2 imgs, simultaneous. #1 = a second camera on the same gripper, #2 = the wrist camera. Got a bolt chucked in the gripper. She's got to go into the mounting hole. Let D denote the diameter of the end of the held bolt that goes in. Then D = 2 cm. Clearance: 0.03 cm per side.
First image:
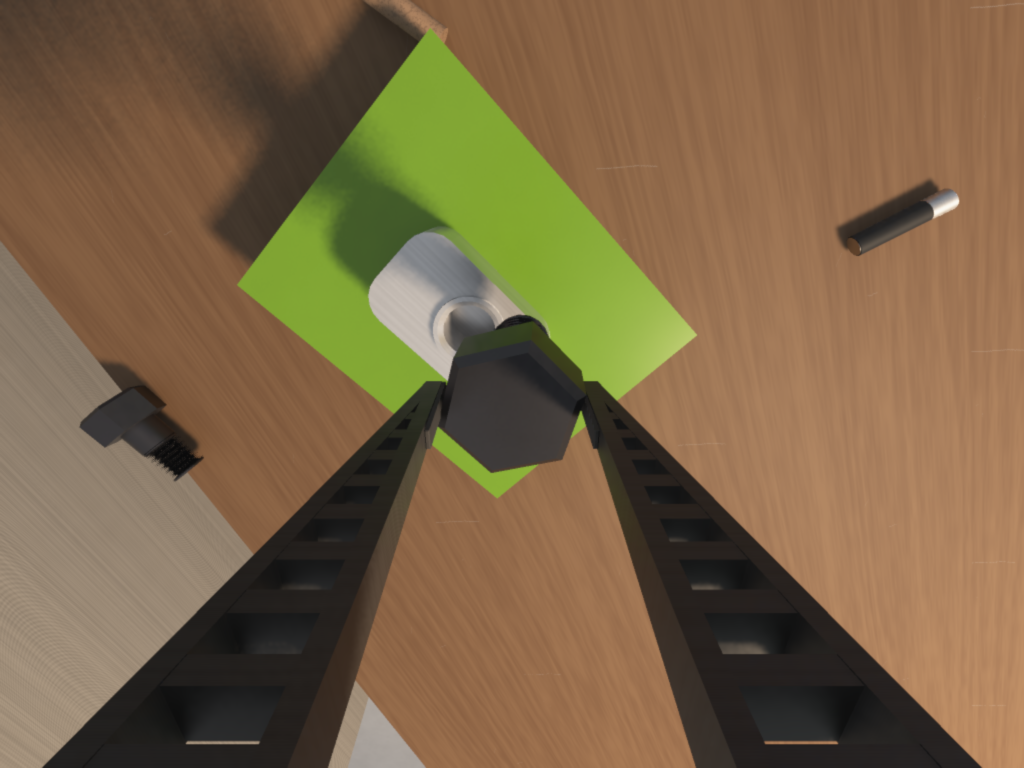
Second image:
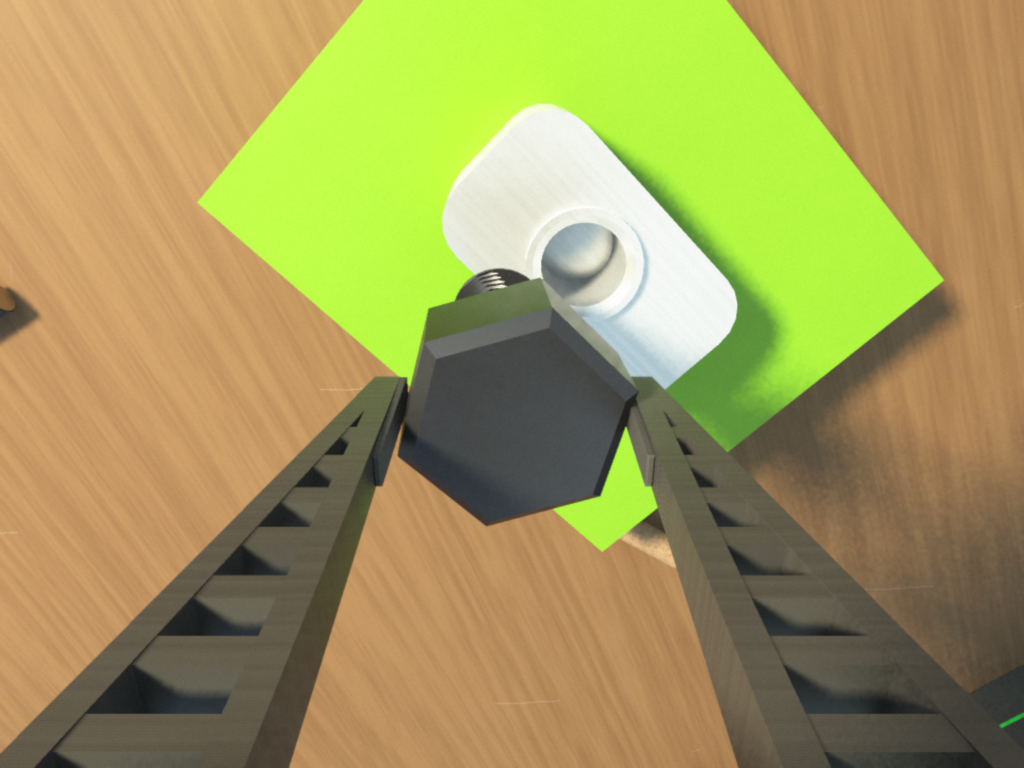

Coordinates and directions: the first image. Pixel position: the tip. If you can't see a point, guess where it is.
(521, 342)
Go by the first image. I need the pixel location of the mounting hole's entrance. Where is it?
(468, 332)
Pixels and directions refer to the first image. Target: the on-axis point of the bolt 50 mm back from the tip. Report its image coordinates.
(510, 407)
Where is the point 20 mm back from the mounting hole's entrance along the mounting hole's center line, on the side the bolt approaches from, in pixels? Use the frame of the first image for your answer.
(463, 349)
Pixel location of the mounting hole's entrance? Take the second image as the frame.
(584, 267)
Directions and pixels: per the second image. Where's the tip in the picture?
(498, 312)
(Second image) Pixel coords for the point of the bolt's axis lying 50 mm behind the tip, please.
(516, 417)
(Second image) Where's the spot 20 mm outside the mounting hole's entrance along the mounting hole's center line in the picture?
(594, 291)
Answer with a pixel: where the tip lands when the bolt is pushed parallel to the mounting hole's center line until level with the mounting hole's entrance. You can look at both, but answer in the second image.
(499, 282)
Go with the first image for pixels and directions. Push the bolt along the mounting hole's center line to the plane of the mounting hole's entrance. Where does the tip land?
(520, 323)
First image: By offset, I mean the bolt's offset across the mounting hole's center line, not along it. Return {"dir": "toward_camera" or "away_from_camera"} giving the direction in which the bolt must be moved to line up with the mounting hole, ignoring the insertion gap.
{"dir": "away_from_camera"}
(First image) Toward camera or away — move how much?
7.2 mm away from the camera.
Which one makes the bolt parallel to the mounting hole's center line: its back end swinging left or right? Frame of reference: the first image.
right
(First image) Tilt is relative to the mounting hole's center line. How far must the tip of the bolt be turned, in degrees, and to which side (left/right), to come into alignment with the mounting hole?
3.1 degrees, left
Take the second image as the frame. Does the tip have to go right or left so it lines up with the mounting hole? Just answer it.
right
